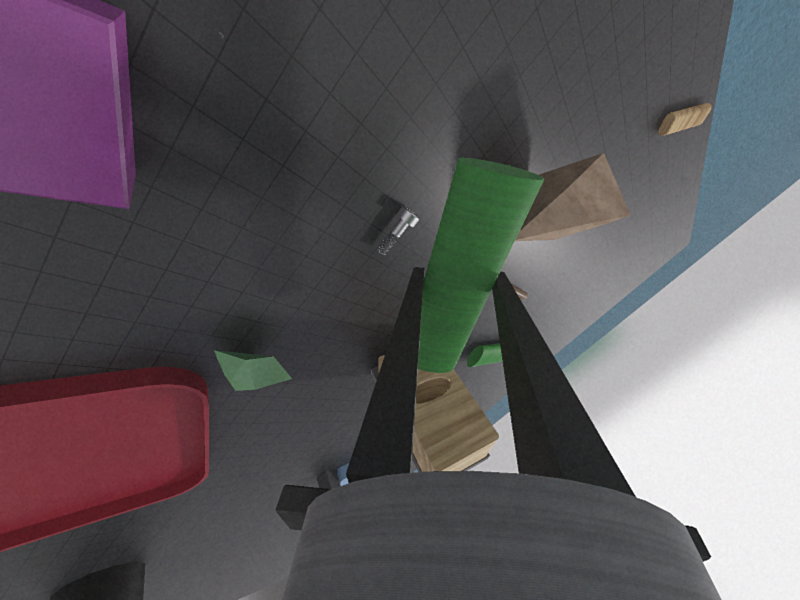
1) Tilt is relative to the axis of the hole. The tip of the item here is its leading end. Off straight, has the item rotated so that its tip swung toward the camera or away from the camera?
Toward the camera
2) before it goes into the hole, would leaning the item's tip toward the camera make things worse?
yes
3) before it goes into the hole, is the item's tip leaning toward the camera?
yes
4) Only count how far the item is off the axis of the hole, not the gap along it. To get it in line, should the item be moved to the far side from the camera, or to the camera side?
To the far side from the camera, 6.6 mm.
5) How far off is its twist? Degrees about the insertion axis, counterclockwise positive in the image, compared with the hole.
-32
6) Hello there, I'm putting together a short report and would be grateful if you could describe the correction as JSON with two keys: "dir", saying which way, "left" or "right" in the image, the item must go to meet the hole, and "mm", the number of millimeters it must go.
{"dir": "right", "mm": 4.6}
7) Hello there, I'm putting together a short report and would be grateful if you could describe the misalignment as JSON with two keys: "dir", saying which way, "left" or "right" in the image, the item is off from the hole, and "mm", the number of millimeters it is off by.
{"dir": "left", "mm": 4.6}
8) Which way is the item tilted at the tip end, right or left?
Left
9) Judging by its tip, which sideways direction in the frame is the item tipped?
Left
